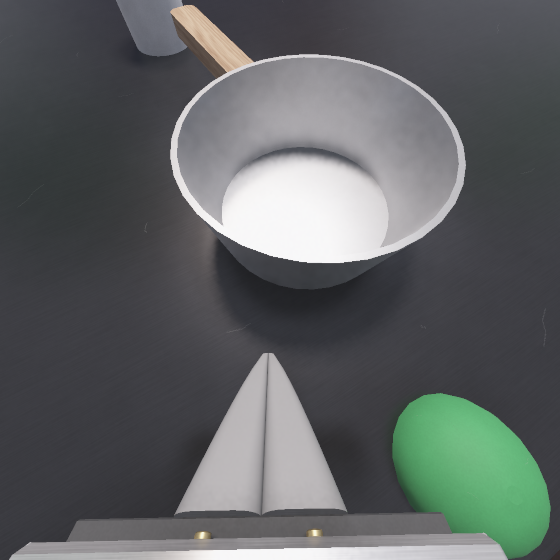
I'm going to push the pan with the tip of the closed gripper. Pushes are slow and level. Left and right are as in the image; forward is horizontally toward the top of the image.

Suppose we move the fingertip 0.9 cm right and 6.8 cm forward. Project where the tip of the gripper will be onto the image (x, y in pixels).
[282, 258]

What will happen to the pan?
It slides along with almost no turn.
